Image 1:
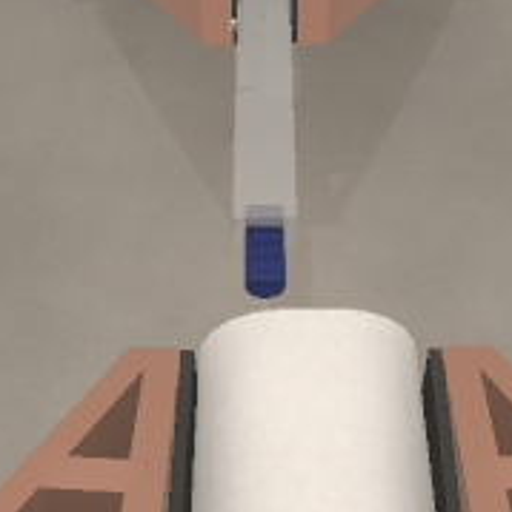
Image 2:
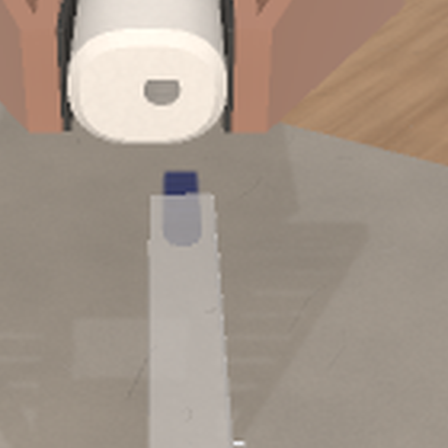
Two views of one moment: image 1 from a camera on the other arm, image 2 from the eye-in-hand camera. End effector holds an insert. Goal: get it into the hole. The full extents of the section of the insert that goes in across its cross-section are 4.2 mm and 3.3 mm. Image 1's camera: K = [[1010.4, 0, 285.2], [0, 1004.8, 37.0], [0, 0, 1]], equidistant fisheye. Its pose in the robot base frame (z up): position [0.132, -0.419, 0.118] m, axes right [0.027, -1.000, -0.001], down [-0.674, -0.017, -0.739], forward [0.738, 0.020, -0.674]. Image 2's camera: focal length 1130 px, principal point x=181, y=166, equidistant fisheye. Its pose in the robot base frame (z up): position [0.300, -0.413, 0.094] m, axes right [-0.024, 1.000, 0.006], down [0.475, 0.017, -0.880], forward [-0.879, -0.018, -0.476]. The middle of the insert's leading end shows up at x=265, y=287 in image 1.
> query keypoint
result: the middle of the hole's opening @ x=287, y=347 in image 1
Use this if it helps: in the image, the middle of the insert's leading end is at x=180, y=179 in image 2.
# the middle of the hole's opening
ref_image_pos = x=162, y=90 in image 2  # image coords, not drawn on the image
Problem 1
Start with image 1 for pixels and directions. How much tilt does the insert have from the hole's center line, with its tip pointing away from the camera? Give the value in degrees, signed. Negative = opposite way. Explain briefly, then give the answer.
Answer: Tip at x=265, y=287
30 mm back along its center line: x=264, y=87
If it were straight, that would be at x=264, y=98
The difference has a component of 11.7 px toward the camera
At about 6.32 px/mm, that's 11.7 / 6.32 = 1.9 mm
Its tail end leans asin(1.9 / 30) = 4° that way, so its tip points away from the camera
Answer: 4

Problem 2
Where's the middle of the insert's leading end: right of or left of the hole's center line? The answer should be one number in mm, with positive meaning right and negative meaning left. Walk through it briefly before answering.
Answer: Tip at x=265, y=287, hole at x=287, y=347
Gap along the axis ≈ 11.4 mm
Pushed straight in, it lands at x=265, y=378
Its miss has a component of 22.3 px left
Scale that way ≈ 10.99 px/mm
Offset = 22.3 / 10.99 = 2.0 mm
Answer: -2.0

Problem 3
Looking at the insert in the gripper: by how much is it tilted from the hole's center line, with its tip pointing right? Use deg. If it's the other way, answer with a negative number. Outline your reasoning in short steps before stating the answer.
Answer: Tip at x=265, y=287
30 mm back along its center line: x=264, y=87
If it were straight, that would be at x=264, y=98
The difference has a component of 0.2 px left
At about 8.21 px/mm, that's 0.2 / 8.21 = 0.0 mm
Its tail end leans asin(0.0 / 30) = 0° that way
Answer: 0

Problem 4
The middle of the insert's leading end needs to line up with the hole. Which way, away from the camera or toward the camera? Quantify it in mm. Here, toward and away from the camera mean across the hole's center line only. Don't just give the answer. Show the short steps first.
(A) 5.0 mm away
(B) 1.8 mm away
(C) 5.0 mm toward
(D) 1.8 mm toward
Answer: Image 1: tip at x=265, y=287, hole at x=287, y=347
Image 2: tip at x=180, y=179, hole at x=162, y=90
Let g be the gap along the axis, d the offset away from image 1's camera, and s the offset to the right in image 1
s ≈ -2.0 mm
In image 1 it looks 6.2 mm out along the axis: 0.81 g - 0.59 d - 0.01 s = 6.2
In image 2 it looks 10.1 mm out along the axis: 0.51 g + 0.86 d = 10.1
Solving: g = 11.3 mm, d = 5.0 mm
Answer: C
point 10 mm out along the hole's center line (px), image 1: x=285, y=264
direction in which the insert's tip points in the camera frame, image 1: [0.02, 0.64, -0.77]
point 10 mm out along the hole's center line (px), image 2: x=162, y=136
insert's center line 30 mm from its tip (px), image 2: x=186, y=354
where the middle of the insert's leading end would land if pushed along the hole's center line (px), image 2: x=179, y=125
